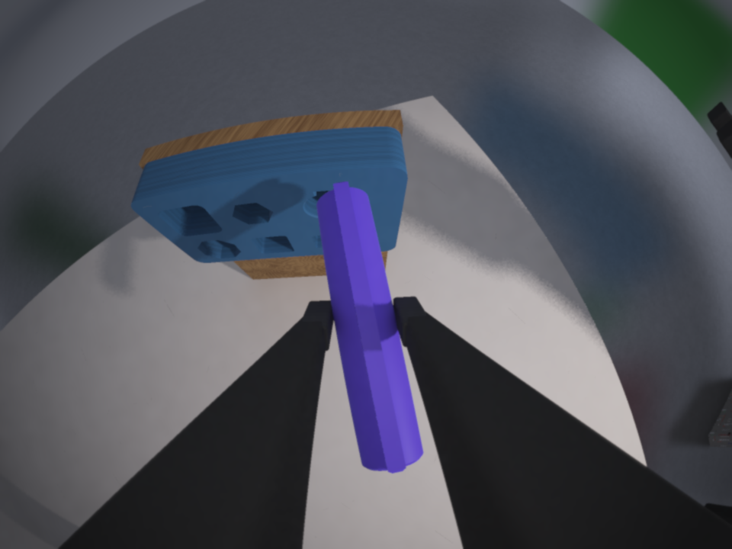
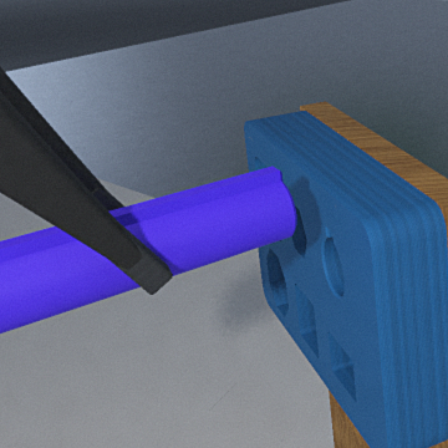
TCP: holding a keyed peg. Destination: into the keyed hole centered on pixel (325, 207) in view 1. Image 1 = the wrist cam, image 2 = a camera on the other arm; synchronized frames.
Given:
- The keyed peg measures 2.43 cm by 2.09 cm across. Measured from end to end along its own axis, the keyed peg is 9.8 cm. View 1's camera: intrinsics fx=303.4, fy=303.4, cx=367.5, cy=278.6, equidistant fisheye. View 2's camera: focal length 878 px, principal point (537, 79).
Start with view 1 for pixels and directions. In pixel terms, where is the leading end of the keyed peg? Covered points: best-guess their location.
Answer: (342, 200)

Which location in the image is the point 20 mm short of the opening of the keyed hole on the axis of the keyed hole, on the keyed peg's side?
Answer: (324, 241)

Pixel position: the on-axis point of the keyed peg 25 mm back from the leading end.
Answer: (352, 257)

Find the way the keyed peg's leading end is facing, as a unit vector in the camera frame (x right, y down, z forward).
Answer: [-0.19, -0.93, 0.30]

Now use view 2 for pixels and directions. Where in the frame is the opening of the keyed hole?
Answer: (332, 267)

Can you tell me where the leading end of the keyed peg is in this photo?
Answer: (283, 206)

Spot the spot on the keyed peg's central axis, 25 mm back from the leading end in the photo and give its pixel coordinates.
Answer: (209, 228)

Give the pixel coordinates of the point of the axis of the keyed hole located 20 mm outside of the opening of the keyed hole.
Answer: (277, 282)

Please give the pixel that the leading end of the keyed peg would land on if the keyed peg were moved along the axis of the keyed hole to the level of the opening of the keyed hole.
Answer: (335, 193)

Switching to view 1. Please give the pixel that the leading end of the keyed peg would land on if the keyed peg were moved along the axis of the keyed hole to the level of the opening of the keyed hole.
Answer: (341, 166)

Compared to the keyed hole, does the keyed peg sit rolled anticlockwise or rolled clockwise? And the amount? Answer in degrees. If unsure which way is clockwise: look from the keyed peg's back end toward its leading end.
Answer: 1.4 degrees clockwise

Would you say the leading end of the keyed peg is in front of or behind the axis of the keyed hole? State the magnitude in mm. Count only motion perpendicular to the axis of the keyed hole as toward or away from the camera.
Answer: 33.5 mm in front

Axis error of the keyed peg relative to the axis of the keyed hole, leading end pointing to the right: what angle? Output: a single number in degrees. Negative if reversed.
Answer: -8.0

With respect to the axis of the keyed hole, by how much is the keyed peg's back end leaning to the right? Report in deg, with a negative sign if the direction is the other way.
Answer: 8.0

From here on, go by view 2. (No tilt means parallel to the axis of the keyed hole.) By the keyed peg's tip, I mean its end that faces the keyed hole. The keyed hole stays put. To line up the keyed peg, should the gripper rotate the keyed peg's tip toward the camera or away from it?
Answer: Rotate the tip 6.9° toward the camera.

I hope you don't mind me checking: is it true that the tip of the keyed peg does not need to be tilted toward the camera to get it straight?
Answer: No
